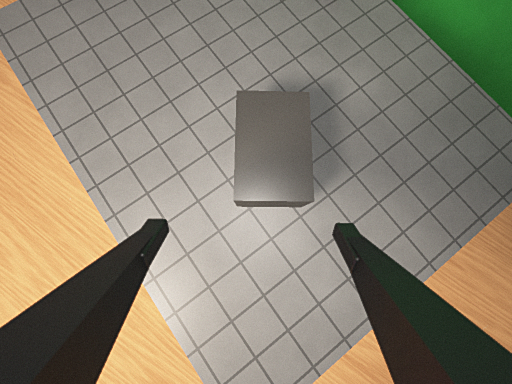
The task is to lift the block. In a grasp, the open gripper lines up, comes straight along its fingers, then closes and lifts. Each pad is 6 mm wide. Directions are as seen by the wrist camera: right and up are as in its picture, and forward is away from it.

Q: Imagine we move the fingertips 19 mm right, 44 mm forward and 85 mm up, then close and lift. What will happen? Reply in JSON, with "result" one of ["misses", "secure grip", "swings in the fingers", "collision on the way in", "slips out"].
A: {"result": "misses"}

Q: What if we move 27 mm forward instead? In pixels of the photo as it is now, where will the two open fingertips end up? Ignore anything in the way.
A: (187, 218) and (317, 221)

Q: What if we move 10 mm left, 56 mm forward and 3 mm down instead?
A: (187, 217) and (293, 219)

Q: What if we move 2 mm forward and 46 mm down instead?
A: (170, 314) and (331, 317)

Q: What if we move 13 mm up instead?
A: (168, 198) and (333, 202)
